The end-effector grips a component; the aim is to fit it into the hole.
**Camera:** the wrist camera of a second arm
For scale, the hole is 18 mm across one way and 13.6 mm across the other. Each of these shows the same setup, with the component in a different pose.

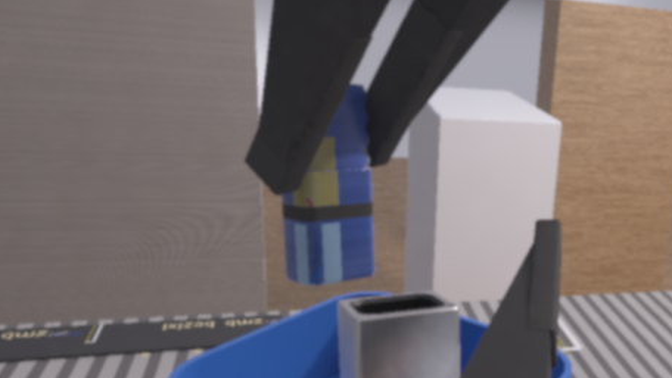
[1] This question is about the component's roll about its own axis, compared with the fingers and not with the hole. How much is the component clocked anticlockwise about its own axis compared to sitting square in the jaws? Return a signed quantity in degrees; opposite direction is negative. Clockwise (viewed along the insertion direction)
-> -13
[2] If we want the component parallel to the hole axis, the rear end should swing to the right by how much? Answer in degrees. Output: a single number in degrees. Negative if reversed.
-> 0
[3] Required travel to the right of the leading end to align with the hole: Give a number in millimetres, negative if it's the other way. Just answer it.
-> 14.0

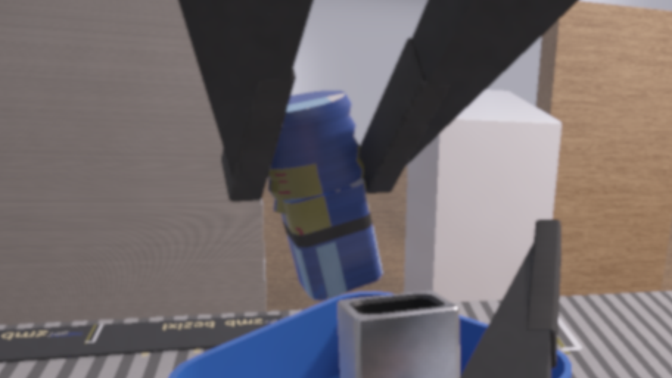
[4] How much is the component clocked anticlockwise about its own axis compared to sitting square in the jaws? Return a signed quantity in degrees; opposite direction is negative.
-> 2
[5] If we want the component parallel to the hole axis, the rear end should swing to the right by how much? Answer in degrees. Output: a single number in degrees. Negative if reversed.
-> 8
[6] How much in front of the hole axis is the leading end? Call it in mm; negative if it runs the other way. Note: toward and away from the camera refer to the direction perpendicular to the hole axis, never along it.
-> -3.7
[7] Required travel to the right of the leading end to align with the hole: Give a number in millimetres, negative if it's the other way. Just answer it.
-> 12.0

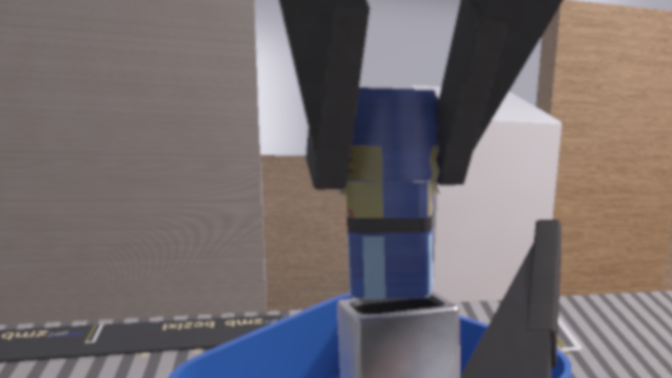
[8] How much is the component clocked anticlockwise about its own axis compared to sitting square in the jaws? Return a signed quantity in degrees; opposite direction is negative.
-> -20
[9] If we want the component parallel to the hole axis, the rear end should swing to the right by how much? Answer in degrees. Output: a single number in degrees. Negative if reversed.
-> 0
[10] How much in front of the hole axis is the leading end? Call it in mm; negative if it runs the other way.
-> 11.9
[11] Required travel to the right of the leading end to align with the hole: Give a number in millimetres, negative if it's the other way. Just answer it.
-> 0.9

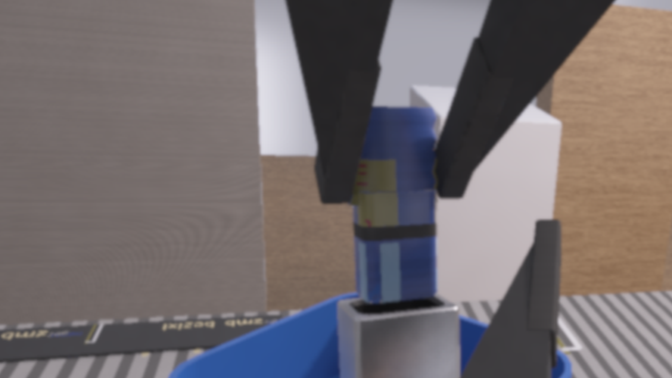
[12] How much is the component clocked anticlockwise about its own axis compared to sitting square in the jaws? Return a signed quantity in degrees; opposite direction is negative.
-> 0
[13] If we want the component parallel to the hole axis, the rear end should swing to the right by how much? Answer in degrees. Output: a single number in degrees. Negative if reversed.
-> 0
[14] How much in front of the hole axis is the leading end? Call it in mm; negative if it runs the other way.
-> 0.0
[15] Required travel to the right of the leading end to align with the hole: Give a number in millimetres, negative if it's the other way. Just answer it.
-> 0.0

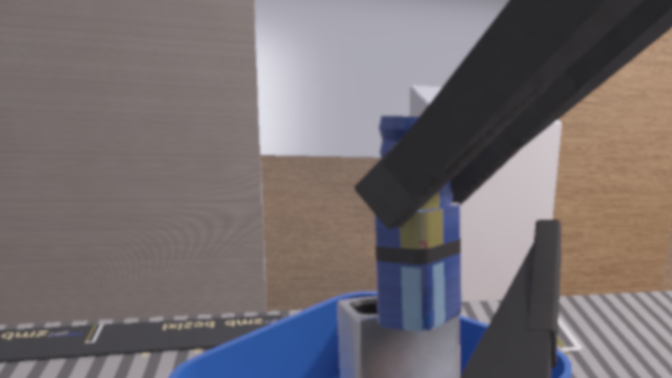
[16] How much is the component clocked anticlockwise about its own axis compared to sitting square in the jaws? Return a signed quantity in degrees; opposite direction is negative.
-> -6
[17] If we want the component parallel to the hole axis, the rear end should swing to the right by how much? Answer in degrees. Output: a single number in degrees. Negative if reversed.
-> 0
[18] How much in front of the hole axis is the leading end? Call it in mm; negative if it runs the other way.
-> 15.6
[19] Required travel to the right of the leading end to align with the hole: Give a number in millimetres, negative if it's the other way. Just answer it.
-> -5.0

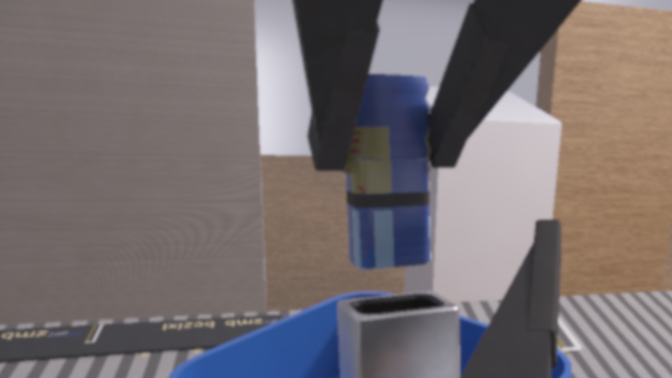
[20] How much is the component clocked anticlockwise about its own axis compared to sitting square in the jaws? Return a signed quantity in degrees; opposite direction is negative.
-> -1
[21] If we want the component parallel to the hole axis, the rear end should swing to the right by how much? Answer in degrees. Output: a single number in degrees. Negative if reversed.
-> 0
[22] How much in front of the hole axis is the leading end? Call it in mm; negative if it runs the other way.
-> -2.6
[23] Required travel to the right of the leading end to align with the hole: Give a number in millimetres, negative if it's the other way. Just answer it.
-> 1.3

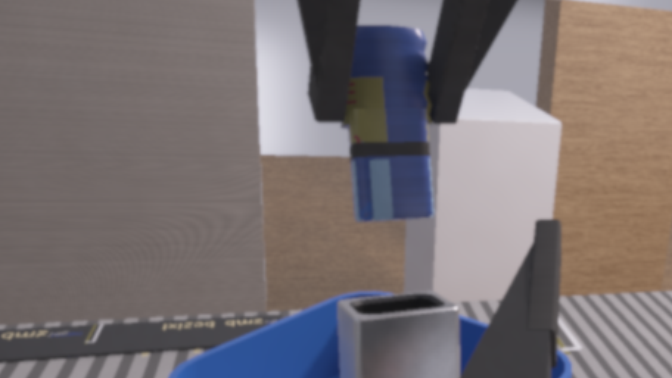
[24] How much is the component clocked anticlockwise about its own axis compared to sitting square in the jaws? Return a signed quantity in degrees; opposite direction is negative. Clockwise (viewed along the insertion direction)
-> -9
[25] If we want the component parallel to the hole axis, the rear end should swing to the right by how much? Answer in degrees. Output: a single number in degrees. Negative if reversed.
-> 2
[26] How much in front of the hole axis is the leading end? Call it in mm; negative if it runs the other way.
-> -0.1
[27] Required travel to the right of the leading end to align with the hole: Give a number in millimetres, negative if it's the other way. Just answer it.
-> 0.1
